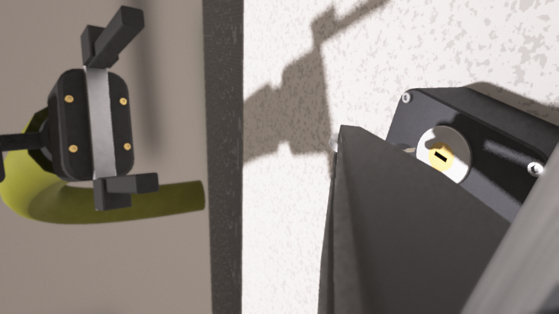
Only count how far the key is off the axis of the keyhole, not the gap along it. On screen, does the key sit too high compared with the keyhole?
Yes
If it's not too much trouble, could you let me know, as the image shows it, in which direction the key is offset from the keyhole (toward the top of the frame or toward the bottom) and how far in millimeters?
Toward the top of the frame, 4.9 mm
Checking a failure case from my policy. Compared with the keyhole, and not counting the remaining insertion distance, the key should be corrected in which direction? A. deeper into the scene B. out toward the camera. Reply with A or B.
B
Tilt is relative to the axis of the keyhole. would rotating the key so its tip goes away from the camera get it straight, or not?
no
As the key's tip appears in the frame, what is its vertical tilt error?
Tip tilted down
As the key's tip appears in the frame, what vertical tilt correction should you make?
Tip tilted up
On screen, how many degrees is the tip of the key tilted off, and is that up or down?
5.5°, down
